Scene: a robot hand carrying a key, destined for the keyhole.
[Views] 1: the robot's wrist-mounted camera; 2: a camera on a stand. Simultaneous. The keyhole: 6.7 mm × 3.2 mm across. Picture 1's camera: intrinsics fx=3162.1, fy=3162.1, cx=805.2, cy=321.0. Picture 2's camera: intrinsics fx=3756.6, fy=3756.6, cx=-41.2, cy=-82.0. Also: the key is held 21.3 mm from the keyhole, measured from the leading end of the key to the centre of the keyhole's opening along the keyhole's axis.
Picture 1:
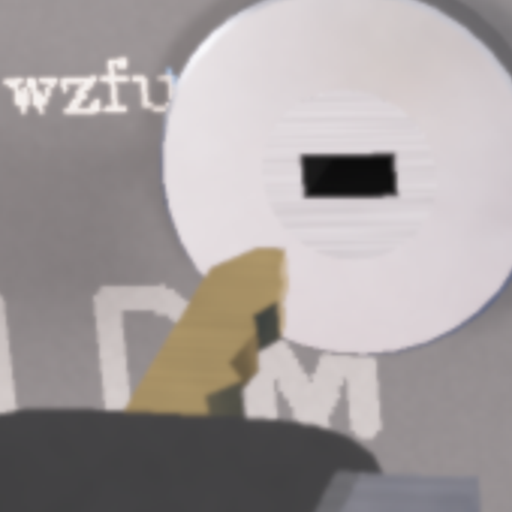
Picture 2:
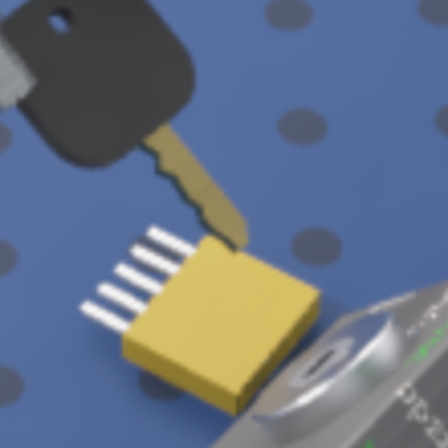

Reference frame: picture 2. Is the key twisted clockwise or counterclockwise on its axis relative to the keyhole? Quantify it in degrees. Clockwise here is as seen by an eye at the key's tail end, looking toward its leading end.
2° clockwise
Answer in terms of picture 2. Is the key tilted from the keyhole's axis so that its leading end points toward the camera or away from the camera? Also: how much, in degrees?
10° toward
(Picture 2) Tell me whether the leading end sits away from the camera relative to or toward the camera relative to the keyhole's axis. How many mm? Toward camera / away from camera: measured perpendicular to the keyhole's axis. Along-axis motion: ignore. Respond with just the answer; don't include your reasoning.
0.4 mm away
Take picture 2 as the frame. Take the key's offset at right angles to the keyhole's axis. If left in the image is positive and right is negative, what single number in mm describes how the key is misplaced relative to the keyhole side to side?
-0.7 mm
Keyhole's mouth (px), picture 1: [349, 175]
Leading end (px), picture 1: [273, 266]
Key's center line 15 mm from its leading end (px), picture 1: [207, 381]
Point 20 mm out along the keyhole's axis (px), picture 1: [290, 260]
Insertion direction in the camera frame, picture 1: [0.05, -0.31, 0.95]
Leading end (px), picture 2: [241, 249]
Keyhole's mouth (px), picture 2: [321, 363]
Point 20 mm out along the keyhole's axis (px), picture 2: [242, 259]
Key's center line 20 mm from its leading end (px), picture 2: [158, 146]
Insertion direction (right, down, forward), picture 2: [0.60, 0.80, 0.07]
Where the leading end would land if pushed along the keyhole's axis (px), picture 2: [324, 359]
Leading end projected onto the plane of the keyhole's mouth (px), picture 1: [337, 176]
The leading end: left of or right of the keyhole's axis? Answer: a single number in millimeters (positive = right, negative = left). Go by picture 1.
-0.8
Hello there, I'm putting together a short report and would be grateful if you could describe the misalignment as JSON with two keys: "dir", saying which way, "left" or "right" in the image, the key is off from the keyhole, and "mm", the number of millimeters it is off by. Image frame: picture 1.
{"dir": "left", "mm": 0.8}
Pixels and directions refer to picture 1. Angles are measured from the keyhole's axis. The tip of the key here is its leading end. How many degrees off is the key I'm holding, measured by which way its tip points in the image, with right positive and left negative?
4°
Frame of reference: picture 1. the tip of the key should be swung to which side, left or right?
left
